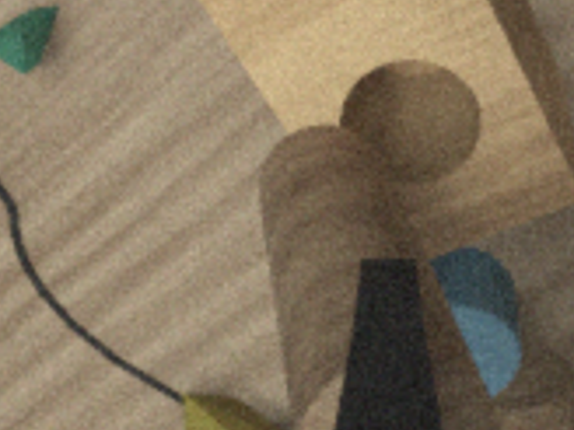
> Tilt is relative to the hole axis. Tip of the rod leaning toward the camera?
No

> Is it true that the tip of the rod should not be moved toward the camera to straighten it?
No

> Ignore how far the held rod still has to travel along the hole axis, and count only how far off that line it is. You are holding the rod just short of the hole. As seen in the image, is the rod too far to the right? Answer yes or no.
No

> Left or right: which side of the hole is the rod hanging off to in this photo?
left

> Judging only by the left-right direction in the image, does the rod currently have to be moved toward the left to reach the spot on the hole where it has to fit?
No

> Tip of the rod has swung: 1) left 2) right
1

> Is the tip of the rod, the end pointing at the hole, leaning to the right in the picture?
No

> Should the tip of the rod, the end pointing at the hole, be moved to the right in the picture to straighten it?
Yes

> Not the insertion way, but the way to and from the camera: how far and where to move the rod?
14.0 mm closer to the camera
